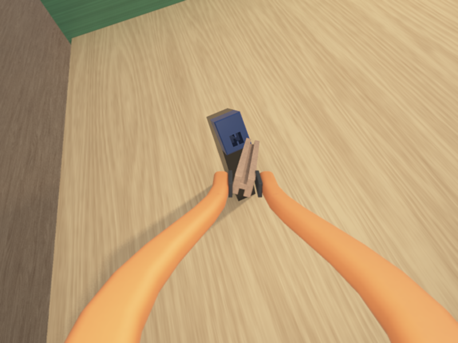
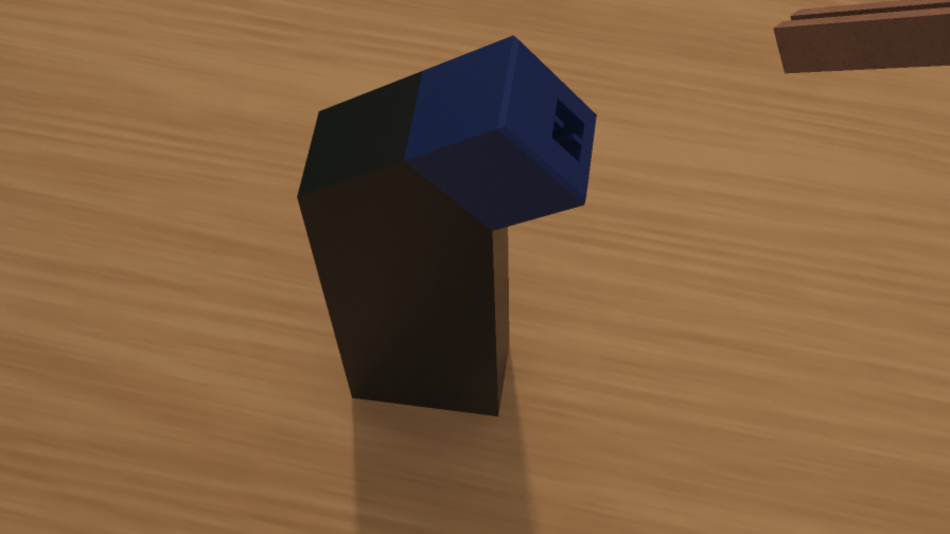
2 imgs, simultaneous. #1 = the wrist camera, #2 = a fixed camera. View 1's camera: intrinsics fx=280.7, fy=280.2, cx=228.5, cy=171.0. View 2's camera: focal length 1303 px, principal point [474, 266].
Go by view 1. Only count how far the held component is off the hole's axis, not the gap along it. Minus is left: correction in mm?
1.6 mm
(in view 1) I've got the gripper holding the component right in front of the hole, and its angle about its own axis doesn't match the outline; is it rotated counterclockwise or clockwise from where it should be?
It's rotated 33° clockwise from where it should be.
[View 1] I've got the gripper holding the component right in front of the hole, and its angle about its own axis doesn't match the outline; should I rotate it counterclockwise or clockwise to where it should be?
Rotate it 33° counterclockwise.
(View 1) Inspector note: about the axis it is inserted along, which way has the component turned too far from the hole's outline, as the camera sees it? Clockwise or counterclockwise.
clockwise
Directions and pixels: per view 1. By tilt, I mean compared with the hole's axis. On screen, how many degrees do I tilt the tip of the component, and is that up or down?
5°, down
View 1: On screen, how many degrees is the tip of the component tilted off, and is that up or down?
5°, up
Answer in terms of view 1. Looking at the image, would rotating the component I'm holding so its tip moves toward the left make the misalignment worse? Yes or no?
No
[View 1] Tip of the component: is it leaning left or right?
Right.
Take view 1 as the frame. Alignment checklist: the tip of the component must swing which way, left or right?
left
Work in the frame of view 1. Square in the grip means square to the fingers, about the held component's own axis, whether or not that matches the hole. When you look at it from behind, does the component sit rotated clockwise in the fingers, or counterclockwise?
clockwise
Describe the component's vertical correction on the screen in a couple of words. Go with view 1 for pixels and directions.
Move it down
